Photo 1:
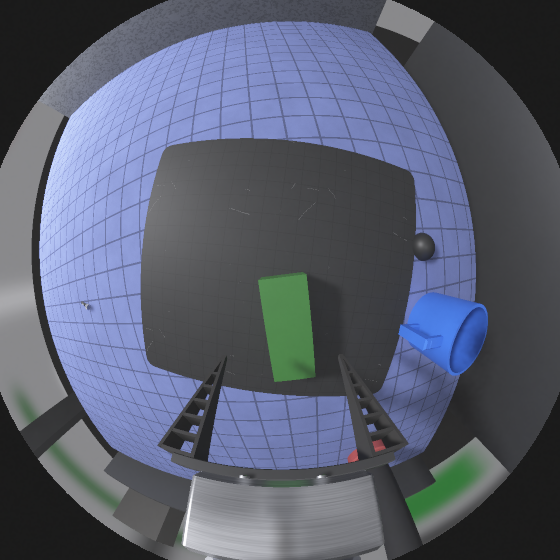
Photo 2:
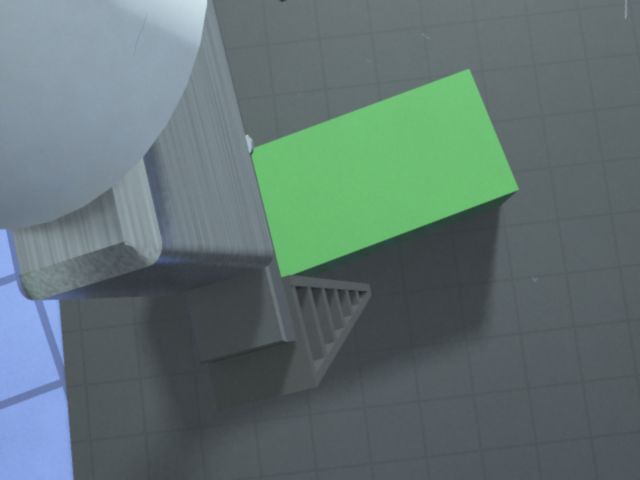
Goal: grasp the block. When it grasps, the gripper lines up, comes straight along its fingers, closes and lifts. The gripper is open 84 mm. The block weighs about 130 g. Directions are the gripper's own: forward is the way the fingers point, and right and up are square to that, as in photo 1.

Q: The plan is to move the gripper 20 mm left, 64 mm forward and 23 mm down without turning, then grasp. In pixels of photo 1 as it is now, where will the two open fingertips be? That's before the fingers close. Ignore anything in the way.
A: (226, 326) and (302, 326)

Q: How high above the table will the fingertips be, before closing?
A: 3 mm

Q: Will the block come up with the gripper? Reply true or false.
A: false

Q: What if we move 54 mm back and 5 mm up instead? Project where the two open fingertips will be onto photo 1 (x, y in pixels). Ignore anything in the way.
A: (207, 418) and (358, 417)

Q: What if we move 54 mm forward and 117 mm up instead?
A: (225, 187) and (336, 186)

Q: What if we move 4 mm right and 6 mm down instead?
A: (232, 362) and (341, 360)

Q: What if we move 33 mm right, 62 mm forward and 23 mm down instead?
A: (273, 328) and (349, 325)
